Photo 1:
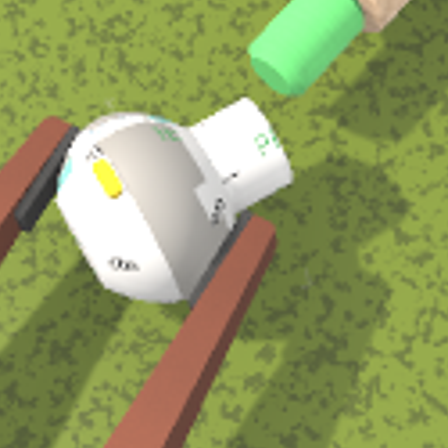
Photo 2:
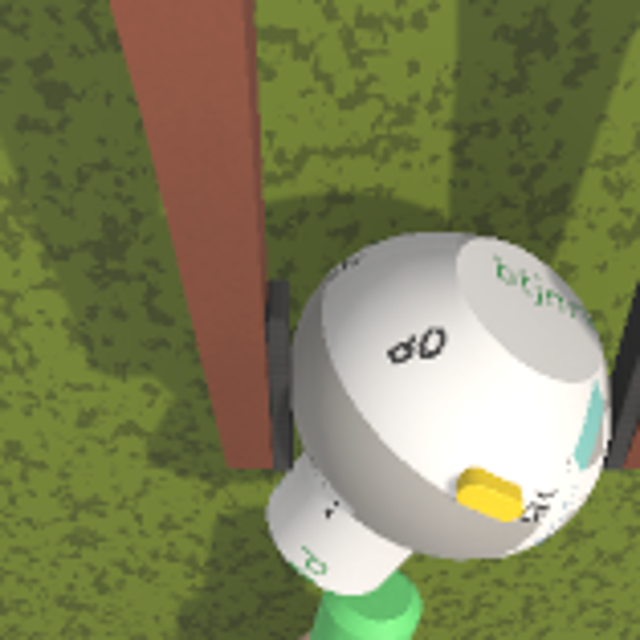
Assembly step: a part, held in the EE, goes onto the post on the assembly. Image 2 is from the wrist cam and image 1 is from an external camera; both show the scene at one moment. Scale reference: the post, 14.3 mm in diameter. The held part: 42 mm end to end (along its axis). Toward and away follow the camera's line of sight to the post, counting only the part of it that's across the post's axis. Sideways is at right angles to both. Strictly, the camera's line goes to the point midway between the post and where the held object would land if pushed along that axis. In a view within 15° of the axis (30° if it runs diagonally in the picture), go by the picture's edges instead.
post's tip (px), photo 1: (270, 76)
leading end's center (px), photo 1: (269, 139)
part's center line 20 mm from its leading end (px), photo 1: (180, 189)
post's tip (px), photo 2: (376, 591)
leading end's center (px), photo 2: (329, 535)
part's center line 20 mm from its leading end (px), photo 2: (414, 440)
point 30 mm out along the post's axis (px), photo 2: (433, 440)
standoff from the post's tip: 11.0 mm
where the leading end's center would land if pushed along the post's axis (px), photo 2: (314, 585)
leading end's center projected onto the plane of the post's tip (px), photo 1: (304, 100)
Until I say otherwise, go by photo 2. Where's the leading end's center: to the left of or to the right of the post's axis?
left
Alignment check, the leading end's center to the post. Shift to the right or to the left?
right
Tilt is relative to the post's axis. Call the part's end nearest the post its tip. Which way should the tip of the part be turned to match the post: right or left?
Right
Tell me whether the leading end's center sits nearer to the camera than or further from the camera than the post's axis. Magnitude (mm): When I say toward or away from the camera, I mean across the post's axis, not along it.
2.5 mm nearer
